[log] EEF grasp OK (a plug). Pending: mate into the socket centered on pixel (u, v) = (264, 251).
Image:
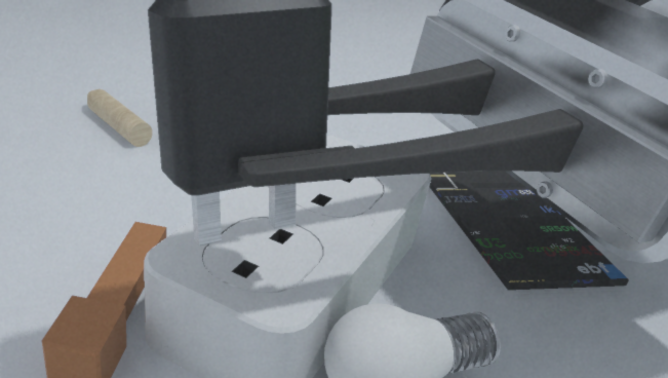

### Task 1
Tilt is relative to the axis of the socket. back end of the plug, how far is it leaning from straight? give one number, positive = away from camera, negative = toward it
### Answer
+7°
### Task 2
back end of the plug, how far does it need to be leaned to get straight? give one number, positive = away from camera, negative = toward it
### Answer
-7°
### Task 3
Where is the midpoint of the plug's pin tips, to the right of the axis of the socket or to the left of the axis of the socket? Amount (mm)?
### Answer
6 mm left
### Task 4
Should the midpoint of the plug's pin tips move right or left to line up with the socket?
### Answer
right
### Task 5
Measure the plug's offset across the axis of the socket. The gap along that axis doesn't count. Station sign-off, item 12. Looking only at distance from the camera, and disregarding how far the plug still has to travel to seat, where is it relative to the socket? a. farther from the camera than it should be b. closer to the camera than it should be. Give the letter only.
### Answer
b
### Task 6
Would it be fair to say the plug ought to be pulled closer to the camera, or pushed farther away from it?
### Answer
pushed
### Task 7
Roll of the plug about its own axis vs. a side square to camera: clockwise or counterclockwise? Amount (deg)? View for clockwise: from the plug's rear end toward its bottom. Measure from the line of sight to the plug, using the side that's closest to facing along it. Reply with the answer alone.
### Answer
23° counterclockwise
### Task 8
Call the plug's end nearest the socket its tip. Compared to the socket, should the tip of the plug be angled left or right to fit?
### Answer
Left.
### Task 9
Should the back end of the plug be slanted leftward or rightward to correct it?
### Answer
It should be slanted rightward.
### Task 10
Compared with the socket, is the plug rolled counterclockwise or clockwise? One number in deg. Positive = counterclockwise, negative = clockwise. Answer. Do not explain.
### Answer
-35
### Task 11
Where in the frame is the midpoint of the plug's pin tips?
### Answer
[245, 233]
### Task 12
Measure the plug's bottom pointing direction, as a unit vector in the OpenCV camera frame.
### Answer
[0.02, 0.89, 0.46]
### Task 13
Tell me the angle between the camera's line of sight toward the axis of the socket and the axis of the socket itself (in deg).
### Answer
55
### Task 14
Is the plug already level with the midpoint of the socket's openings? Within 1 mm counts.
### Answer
no
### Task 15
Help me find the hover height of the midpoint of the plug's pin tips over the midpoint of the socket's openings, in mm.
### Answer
18
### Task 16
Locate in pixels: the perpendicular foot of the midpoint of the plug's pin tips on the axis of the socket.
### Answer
[270, 202]
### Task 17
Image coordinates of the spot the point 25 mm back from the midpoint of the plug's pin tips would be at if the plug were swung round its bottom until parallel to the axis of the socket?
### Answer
[254, 150]
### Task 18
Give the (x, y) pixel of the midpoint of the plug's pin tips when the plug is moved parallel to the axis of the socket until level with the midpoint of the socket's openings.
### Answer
[240, 284]
